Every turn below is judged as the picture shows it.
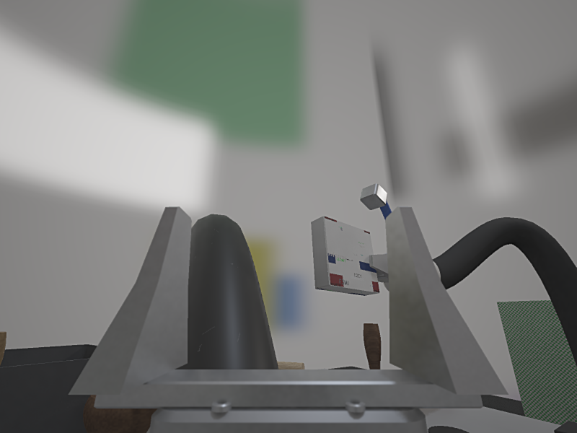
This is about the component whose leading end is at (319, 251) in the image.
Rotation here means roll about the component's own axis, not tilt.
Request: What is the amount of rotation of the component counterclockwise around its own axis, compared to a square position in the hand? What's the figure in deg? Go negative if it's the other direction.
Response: 5
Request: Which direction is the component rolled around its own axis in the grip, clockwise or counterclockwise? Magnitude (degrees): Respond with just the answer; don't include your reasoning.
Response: 5° counterclockwise
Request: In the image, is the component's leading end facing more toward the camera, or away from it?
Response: toward
